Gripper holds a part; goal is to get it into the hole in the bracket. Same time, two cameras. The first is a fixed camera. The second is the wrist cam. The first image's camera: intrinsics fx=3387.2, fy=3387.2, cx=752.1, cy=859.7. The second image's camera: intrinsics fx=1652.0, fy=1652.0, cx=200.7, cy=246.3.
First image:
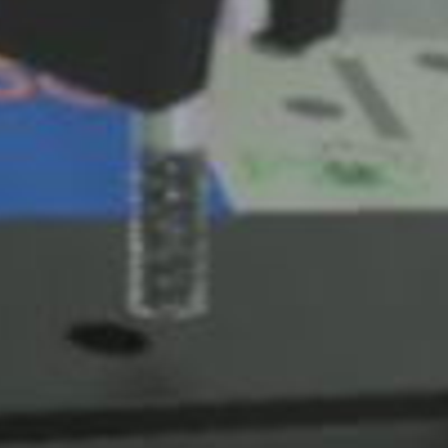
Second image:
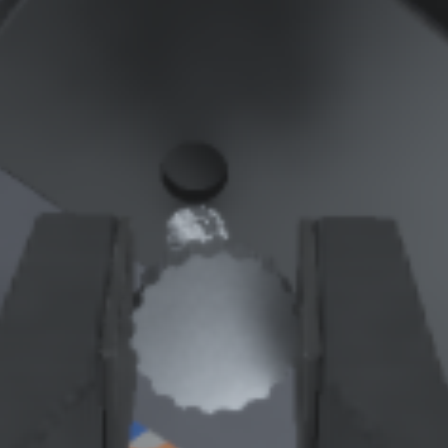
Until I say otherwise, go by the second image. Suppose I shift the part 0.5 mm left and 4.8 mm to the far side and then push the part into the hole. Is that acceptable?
No. That move goes the wrong way. Swing the part's back end 5 degrees left and 9 degrees to the far side, pivoting on its tip. Shift the part 0.5 mm left and 4.8 mm to the near side. Then push it straight in.
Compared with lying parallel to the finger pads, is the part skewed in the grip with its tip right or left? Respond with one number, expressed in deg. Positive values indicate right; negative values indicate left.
-5
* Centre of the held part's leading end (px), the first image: x=167, y=310
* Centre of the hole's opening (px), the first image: x=108, y=338
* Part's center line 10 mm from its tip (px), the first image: x=169, y=184
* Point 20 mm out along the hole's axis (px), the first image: x=133, y=98
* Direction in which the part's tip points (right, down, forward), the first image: [-0.08, 0.93, 0.37]
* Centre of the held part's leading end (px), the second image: x=195, y=233
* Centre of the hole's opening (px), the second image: x=194, y=172
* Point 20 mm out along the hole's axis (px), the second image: x=187, y=269
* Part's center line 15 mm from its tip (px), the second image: x=206, y=286
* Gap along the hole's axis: 3.9 mm
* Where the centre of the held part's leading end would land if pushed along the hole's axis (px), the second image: x=196, y=215
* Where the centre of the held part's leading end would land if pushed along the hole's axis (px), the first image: x=162, y=355
